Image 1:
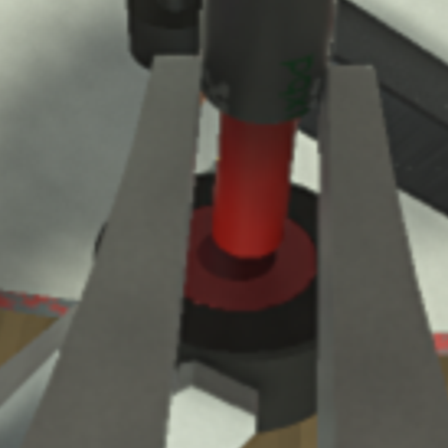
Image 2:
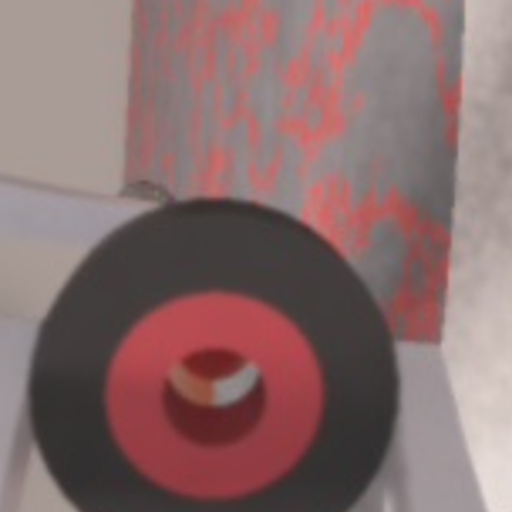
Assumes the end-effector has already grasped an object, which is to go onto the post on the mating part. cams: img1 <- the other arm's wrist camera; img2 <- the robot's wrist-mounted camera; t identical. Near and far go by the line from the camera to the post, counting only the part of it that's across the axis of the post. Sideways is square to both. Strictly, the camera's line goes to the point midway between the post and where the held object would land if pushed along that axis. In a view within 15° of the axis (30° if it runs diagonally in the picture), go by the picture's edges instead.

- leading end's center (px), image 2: (213, 361)
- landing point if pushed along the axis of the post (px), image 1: (237, 241)
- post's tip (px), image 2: (216, 346)
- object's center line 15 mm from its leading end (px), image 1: (229, 329)
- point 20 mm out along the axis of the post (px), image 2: (243, 393)
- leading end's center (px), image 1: (236, 253)
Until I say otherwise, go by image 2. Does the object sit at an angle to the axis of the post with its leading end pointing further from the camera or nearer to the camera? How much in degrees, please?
further, 4°
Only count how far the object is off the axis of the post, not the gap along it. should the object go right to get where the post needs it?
yes
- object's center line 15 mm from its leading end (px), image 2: (214, 396)
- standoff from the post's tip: 2 mm
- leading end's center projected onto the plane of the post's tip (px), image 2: (210, 355)
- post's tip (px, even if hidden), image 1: (247, 239)
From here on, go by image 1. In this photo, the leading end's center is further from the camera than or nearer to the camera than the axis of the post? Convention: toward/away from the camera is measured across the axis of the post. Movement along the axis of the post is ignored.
nearer
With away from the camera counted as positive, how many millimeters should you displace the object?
1 mm
